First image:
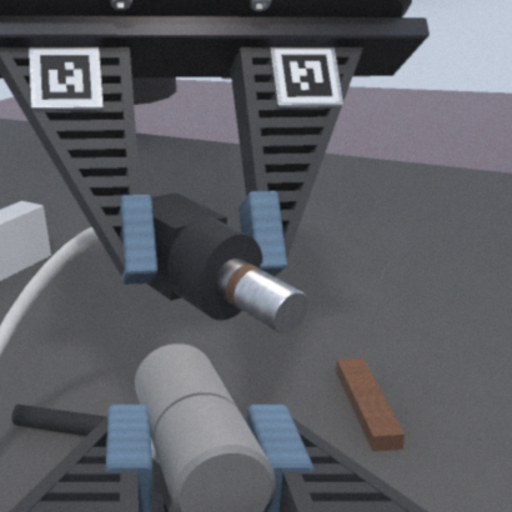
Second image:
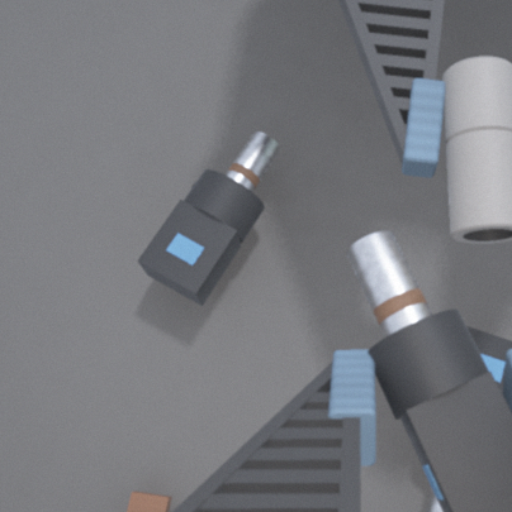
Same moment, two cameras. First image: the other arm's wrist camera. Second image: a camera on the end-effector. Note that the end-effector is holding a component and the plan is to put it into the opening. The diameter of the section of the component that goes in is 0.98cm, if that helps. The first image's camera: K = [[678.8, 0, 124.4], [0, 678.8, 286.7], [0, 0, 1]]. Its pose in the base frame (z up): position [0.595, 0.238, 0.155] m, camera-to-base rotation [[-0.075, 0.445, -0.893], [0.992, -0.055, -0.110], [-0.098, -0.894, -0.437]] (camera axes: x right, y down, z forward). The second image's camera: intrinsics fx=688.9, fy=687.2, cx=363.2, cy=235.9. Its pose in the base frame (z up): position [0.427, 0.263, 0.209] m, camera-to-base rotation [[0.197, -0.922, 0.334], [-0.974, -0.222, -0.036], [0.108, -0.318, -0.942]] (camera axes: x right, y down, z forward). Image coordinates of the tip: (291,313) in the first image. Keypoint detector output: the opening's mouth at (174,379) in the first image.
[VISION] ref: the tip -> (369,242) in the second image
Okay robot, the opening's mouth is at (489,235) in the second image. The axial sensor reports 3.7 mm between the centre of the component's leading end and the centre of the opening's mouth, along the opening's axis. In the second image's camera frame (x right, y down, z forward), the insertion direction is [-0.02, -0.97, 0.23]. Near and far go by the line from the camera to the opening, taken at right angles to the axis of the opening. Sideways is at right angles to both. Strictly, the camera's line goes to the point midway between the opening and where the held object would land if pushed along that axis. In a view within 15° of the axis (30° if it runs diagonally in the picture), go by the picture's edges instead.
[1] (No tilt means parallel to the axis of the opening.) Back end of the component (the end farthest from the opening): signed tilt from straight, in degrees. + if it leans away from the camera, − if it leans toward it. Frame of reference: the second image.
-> -4°
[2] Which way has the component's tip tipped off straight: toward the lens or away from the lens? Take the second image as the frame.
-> Away from the lens, by 4°.
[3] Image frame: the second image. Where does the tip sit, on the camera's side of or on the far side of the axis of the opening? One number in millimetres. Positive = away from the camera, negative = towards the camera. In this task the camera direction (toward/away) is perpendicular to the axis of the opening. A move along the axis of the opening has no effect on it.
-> -14.0
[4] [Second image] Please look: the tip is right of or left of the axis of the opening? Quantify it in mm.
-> 24.0 mm left
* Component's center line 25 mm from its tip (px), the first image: (216,269)
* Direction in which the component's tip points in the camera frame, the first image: [0.52, 0.38, -0.76]
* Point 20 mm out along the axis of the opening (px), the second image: (495,331)
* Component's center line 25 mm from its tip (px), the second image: (426,362)
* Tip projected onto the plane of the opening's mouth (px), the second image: (368,224)
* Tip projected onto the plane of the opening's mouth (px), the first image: (298,320)
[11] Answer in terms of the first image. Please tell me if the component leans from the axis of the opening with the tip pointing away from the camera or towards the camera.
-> Away
